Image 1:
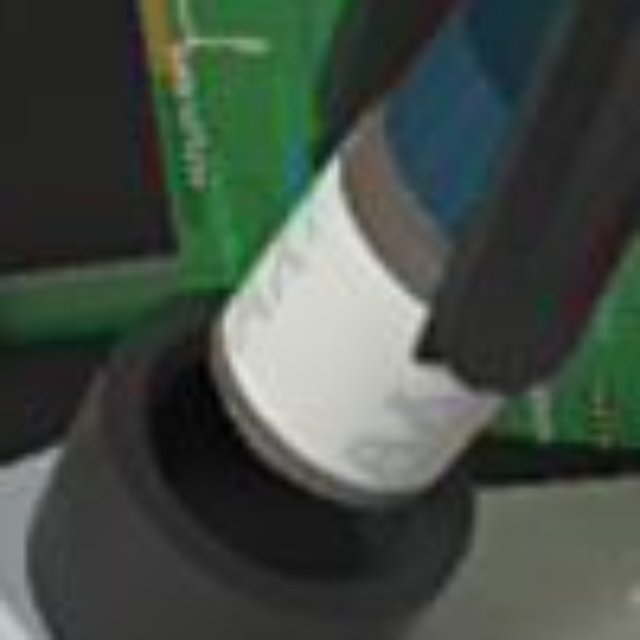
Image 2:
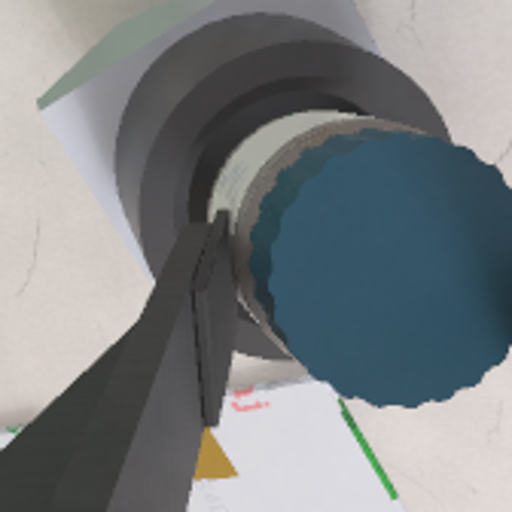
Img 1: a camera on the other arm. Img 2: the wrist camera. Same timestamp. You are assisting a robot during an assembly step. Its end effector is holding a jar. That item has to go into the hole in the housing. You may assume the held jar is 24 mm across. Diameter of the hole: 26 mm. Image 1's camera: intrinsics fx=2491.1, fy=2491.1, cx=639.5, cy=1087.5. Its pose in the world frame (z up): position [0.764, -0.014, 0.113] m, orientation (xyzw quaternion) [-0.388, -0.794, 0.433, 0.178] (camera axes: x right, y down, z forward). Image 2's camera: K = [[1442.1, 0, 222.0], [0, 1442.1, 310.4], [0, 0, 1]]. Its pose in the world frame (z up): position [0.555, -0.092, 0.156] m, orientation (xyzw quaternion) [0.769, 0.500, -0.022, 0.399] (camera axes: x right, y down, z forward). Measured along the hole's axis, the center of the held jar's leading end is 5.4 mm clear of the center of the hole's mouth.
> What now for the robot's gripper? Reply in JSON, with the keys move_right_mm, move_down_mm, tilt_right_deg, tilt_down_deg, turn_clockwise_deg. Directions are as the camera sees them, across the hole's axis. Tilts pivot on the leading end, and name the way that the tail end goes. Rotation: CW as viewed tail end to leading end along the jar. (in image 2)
{"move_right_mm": 0.1, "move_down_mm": 0.0, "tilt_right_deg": 4, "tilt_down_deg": 9, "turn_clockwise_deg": 0}
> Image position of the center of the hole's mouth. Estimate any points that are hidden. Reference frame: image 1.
(294, 450)
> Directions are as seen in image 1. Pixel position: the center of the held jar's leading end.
(315, 414)
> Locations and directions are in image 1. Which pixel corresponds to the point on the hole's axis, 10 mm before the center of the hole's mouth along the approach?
(334, 384)
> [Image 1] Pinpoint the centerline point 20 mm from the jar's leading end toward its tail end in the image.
(430, 270)
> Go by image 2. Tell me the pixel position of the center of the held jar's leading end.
(312, 218)
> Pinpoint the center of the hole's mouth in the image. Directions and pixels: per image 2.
(302, 206)
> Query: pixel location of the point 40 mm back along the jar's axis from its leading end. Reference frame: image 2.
(397, 268)
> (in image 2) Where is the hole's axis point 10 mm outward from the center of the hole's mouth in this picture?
(323, 229)
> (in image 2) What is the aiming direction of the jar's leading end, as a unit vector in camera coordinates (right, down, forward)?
[-0.12, -0.17, 0.98]
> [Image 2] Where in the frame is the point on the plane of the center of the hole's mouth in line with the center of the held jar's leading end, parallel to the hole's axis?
(301, 206)
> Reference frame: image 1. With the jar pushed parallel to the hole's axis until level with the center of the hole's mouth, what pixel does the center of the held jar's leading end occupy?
(294, 448)
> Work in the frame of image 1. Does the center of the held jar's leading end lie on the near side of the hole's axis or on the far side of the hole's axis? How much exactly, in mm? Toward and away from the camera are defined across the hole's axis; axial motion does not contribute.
Far side, 0.1 mm
